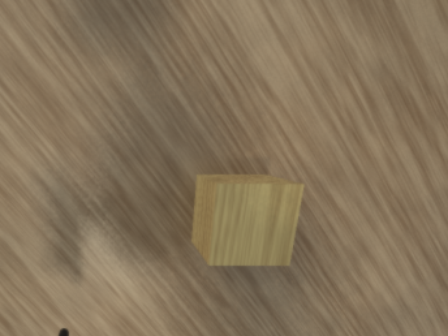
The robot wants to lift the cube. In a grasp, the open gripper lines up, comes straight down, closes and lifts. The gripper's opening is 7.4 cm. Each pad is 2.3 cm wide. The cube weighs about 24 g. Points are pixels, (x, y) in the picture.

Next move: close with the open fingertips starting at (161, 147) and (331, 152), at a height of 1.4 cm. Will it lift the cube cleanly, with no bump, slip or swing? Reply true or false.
false
